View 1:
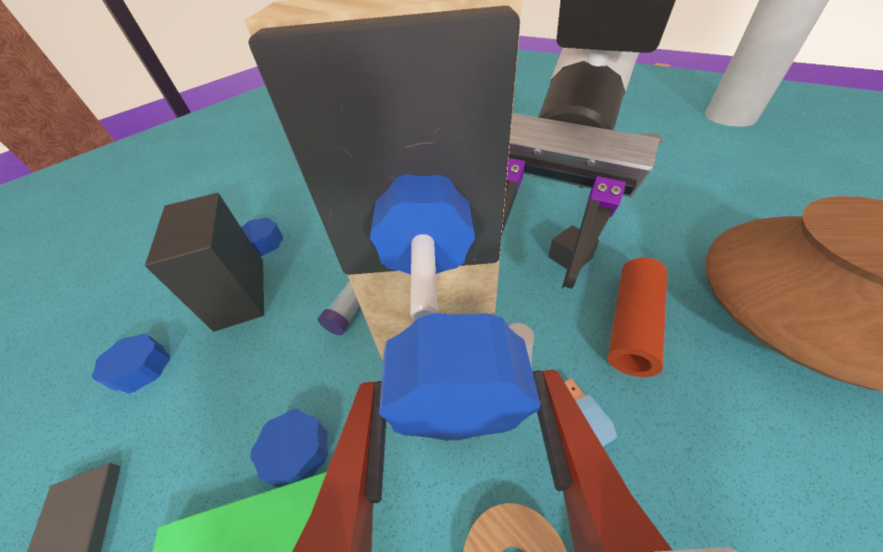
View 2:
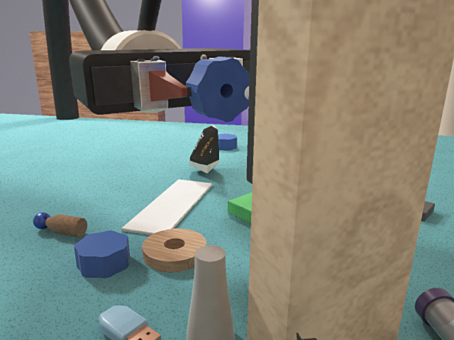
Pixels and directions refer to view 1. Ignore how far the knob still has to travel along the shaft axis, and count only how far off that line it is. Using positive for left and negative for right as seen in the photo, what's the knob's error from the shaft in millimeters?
-7.5 mm
